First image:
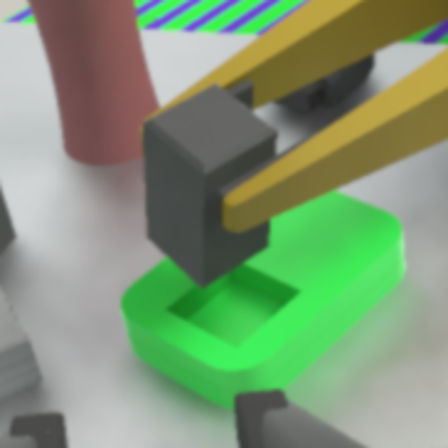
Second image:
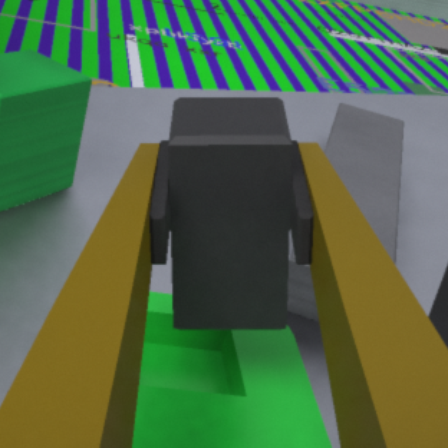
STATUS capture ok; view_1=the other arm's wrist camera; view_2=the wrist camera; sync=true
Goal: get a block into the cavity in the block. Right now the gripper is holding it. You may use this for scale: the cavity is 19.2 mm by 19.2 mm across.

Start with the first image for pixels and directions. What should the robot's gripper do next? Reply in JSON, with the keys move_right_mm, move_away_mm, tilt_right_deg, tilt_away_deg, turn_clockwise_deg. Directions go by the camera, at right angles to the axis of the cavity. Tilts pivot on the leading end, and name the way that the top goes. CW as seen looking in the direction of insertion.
{"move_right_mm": 2.9, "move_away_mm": -4.7, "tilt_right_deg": -8, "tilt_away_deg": 10, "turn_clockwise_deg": -7}
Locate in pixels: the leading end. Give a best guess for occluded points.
(207, 245)
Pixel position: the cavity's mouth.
(233, 300)
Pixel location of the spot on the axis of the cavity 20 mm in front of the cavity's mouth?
(218, 219)
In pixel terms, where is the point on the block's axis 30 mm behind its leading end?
(210, 129)
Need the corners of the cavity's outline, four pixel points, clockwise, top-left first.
(164, 309), (230, 256), (302, 291), (236, 348)
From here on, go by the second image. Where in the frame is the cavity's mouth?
(180, 349)
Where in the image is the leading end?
(228, 301)
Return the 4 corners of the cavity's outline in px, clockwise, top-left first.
(120, 307), (229, 321), (246, 396), (122, 383)
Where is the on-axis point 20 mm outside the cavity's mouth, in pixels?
(207, 242)
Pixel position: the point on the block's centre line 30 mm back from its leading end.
(229, 124)
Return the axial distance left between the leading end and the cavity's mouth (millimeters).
10.7 mm
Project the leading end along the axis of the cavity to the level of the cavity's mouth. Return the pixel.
(213, 356)
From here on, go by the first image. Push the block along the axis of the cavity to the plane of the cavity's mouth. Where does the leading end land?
(215, 287)
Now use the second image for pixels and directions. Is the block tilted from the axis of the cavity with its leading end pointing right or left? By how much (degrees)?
Right, 13 degrees
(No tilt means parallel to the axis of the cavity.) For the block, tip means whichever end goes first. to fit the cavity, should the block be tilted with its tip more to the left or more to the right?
left
